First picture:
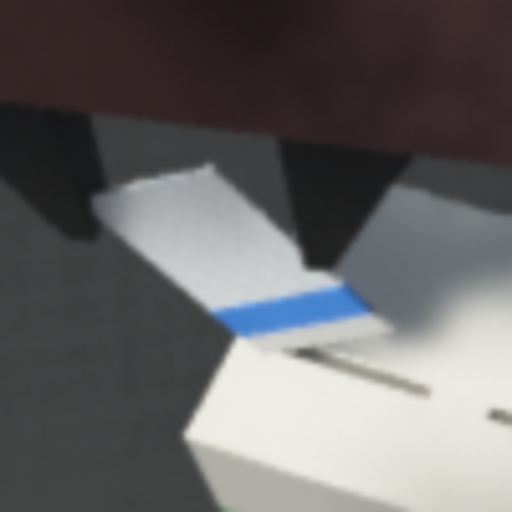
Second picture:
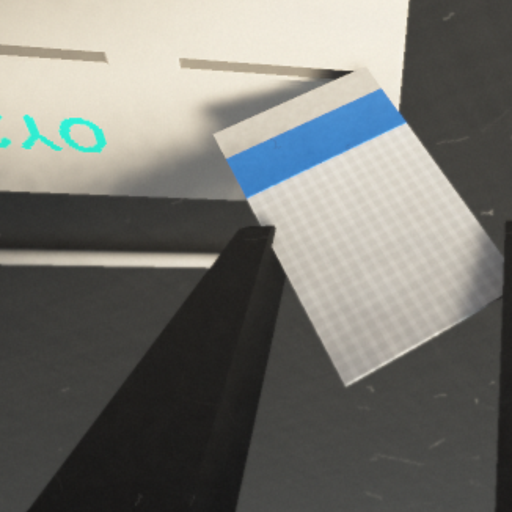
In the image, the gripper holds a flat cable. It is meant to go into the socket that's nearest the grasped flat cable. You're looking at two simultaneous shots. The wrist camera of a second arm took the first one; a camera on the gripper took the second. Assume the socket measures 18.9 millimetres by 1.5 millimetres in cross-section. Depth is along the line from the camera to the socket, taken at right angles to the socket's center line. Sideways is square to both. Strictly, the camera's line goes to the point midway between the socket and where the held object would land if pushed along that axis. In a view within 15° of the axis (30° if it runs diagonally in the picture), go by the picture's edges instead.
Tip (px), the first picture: (326, 341)
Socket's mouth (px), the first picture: (355, 368)
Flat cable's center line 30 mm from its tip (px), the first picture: (164, 201)
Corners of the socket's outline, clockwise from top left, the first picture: (284, 339), (432, 386), (427, 397), (278, 349)
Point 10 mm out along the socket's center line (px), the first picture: (340, 327)
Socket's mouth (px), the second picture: (268, 71)
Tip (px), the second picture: (292, 101)
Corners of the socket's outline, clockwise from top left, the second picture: (178, 59), (353, 72), (353, 82), (180, 69)
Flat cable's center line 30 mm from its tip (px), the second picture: (418, 303)
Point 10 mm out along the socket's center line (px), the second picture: (258, 135)
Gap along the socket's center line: 4 mm
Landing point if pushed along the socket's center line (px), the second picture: (295, 75)
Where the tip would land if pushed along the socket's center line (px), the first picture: (333, 357)
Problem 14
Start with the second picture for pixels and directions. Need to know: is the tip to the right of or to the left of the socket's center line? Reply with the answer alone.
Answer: Right
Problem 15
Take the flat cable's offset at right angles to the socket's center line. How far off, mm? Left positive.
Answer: -3 mm
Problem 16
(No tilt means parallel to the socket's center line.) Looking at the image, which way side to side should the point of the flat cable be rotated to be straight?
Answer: Right
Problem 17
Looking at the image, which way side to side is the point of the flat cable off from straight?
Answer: Left
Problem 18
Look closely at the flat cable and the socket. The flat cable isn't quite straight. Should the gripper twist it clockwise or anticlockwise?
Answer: clockwise
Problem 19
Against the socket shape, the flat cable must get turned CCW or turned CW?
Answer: CW
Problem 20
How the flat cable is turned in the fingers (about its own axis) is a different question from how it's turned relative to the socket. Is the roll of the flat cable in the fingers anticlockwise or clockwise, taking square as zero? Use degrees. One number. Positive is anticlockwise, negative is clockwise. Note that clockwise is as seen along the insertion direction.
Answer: -1
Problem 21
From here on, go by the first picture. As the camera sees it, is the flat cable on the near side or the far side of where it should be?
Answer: the far side
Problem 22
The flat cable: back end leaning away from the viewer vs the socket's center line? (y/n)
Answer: Yes
